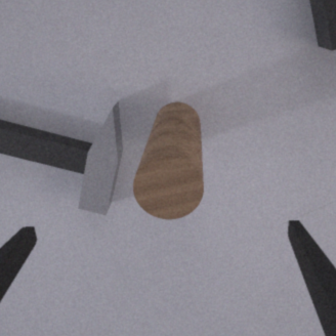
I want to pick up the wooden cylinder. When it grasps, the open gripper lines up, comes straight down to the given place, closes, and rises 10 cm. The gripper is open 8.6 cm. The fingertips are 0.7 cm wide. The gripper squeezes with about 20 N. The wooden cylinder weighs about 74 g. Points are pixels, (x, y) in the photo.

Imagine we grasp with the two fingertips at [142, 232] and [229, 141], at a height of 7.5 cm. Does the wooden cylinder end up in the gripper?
No
